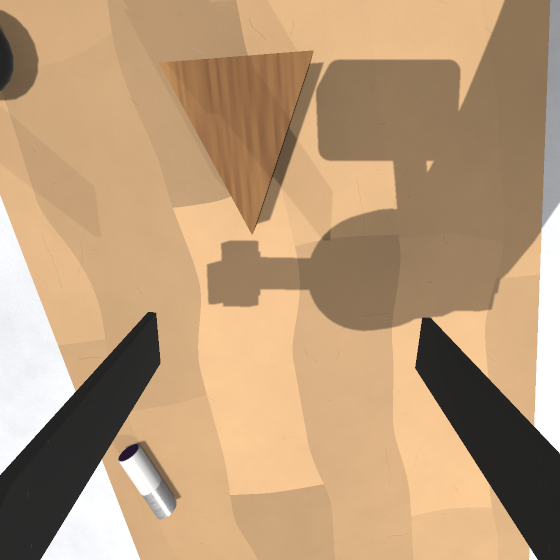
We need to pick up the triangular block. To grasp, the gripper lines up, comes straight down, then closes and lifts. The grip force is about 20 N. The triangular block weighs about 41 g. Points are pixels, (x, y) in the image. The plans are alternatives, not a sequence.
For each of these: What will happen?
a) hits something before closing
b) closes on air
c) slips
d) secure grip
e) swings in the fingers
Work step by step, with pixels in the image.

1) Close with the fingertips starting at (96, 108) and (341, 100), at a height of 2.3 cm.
Way in: clear.
The fingers overlap it by 0.9 cm from their tips.
Width at the pads: 5.6 cm
Once gripped, the pads press on it about 5° from head-on.
Weight: about 41 g
Center of mass: (245, 125), 0.8 cm horizontally from the middle of where it's gripped
The pads can hold that.
Answer: d

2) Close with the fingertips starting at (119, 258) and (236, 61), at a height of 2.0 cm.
Way in: a finger hits the triangular block at (259, 63).
Answer: a

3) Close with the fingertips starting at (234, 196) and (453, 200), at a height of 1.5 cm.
Way in: a finger hits the triangular block at (222, 179).
Answer: a

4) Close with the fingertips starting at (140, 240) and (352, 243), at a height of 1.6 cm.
Way in: clear.
The fingers overlap it by 1.6 cm from their tips.
Width at the pads: 0.3 cm
Once gripped, the pads press on it about 25° from head-on.
Weight: about 41 g
Center of mass: (245, 125), 4.4 cm horizontally from the middle of where it's gripped
The pads can hold that.
Answer: d

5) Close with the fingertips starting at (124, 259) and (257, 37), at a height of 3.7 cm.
Way in: clear.
Between the pads: nothing. They close 0.5 cm short of it.
Answer: b

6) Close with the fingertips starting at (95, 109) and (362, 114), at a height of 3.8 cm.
Way in: clear.
Between the pads: nothing. They close 0.6 cm short of it.
Answer: b
